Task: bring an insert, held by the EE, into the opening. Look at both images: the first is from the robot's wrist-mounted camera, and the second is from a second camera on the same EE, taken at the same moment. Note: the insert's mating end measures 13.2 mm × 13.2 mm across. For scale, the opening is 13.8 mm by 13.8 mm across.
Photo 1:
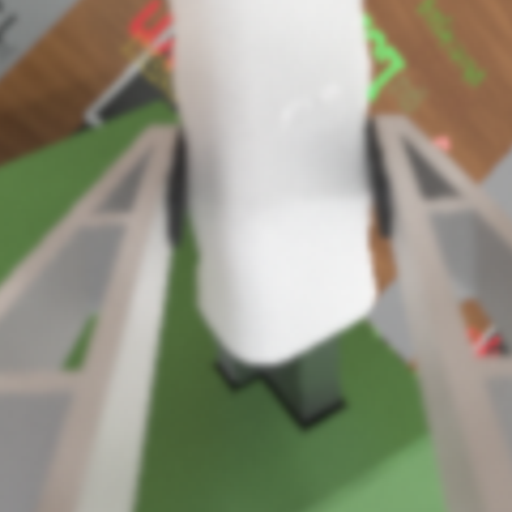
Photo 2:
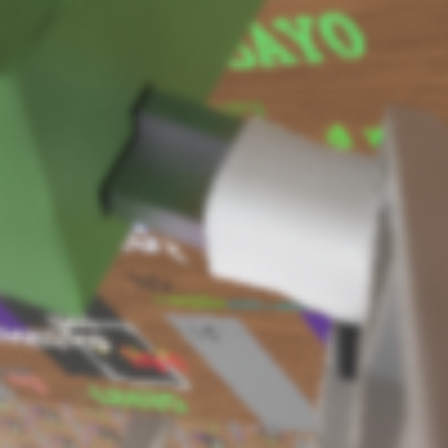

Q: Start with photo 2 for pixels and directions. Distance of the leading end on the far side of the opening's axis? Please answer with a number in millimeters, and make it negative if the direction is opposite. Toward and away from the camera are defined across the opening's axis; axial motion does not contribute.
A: -0.1
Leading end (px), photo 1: [291, 374]
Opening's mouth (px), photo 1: [292, 376]
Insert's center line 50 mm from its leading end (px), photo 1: [268, 37]
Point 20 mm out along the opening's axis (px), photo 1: [283, 255]
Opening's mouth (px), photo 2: [129, 160]
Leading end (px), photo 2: [132, 161]
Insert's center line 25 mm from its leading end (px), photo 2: [324, 227]
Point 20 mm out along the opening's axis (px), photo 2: [282, 212]
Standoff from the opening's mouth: 0.4 mm
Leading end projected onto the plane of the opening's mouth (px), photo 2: [128, 160]
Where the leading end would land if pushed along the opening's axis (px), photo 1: [291, 377]
